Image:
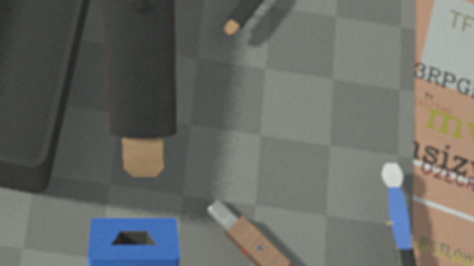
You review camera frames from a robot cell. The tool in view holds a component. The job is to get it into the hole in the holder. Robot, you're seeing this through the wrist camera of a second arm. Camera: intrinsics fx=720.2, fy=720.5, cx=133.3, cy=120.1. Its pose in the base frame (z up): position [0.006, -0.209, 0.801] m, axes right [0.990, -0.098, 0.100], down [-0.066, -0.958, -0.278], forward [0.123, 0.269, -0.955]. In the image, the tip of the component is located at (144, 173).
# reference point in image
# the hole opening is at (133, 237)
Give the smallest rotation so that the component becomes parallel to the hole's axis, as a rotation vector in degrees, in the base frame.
[2, 1, -2]
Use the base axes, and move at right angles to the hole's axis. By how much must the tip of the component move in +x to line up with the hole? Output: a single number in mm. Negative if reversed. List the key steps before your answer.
Move right ≈ -1.5 mm, along [0.99, -0.10, 0.11]
Move away from the camera ≈ -1.7 mm, along [0.15, 0.69, -0.71]
x: -1.5 × 0.99 + -1.7 × 0.15 = -1.7 mm
Answer: -1.7
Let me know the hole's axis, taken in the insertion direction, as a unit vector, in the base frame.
[0.00, -0.72, -0.70]
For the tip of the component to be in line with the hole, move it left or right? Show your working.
Tip at (144, 173), hole at (133, 237)
Gap along the axis ≈ 9.8 mm
Pushed straight in, it lands at (144, 230)
Its miss has a component of 10.3 px right
Scale that way ≈ 6.9 px/mm
Offset = 10.3 / 6.9 = 1.5 mm
Answer: Left
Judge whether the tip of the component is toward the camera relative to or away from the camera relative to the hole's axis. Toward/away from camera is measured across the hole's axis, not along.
Away
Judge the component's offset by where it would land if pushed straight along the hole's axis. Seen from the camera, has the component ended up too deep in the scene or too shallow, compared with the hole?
Too deep
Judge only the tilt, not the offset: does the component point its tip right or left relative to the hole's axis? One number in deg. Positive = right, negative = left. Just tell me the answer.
2
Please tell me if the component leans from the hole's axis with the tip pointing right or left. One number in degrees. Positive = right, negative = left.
2
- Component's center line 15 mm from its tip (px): (140, 75)
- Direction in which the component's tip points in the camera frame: [0.04, 0.89, 0.45]
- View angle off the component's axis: 59°
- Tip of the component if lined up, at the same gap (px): (133, 180)
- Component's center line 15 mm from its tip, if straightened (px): (145, 76)
